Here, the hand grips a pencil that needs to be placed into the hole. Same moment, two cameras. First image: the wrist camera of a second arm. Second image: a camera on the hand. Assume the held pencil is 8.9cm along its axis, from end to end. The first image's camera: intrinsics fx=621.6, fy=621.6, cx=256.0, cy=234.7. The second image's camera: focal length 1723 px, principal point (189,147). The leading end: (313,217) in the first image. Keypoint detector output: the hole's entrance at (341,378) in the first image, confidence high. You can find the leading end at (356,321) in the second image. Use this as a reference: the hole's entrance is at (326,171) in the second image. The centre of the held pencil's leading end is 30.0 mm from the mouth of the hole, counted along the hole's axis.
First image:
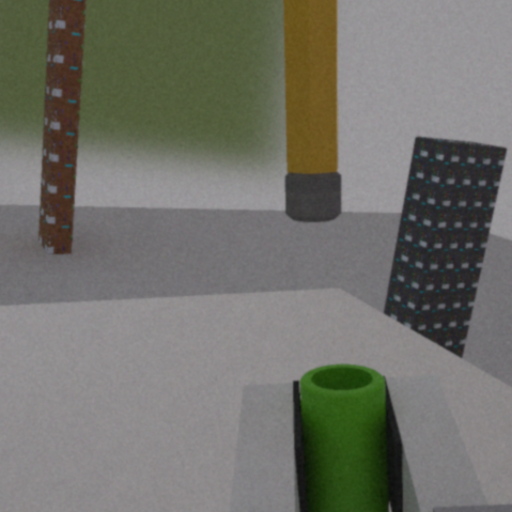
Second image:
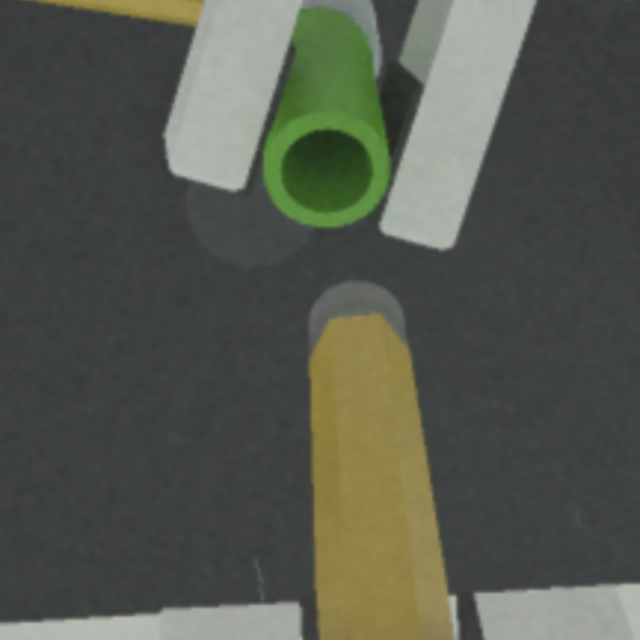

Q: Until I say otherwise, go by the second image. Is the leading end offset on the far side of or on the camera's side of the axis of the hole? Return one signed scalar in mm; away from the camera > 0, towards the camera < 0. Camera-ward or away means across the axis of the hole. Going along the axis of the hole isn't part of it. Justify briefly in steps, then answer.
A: The second image: leading end at (356,321), hole at (326,171)
The first image: leading end at (313,217), hole at (341,378)
Let g be the gap along the axis, d the offset away from the second image's camera, and s the offset to the right in the second image
s ≈ 1.8 mm
In the second image it looks 16.7 mm out along the axis: 0.4 g + 0.92 d - 0.01 s = 16.7
In the first image it looks 29.4 mm out along the axis: 0.93 g + 0.33 d - 0.16 s = 29.4
Solving: g = 30.1 mm, d = 5.1 mm
=> 5.1
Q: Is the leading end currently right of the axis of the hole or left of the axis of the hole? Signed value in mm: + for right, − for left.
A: 1.8
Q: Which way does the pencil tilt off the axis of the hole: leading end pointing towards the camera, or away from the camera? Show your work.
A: If it were straight, the pencil would be seen about 28° from end-on
It's seen about 24° from end-on
Its rear end leans 28 - 24 = 4° towards the camera, so its leading end points away from the camera
=> away
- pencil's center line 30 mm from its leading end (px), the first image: (311,51)
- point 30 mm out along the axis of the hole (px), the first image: (334,219)
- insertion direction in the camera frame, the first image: [0.06, 0.99, 0.14]
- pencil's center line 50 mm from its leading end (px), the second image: (379,566)
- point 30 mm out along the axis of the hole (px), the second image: (335,280)
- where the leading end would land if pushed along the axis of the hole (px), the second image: (344,208)
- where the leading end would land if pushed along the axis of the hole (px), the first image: (321,371)
